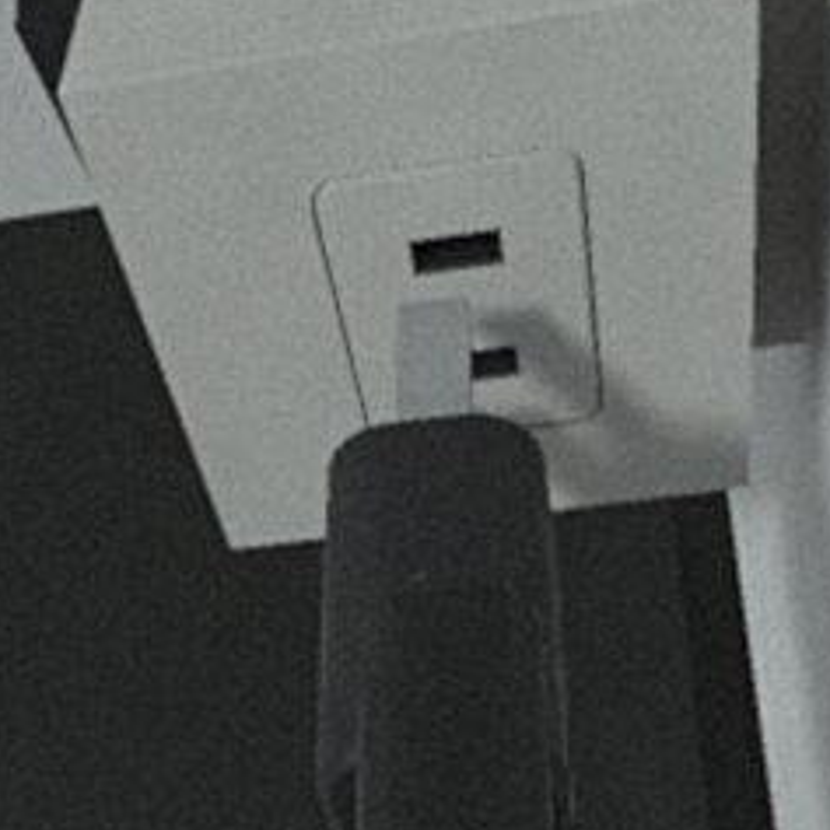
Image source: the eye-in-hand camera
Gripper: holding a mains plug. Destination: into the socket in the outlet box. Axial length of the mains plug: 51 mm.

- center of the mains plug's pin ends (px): [443, 359]
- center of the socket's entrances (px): [466, 311]
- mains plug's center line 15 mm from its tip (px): [445, 479]
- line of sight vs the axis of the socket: 35.9°
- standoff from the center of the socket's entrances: 6.8 mm
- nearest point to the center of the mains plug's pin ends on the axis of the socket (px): [467, 357]
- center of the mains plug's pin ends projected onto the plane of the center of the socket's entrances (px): [442, 313]
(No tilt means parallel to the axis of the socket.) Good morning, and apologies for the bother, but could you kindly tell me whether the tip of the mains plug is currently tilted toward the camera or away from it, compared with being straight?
Toward
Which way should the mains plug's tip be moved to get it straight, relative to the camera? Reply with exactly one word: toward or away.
away
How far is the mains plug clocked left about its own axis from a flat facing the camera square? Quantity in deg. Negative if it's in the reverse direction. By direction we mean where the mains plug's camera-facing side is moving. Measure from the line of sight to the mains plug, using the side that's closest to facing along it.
7.4
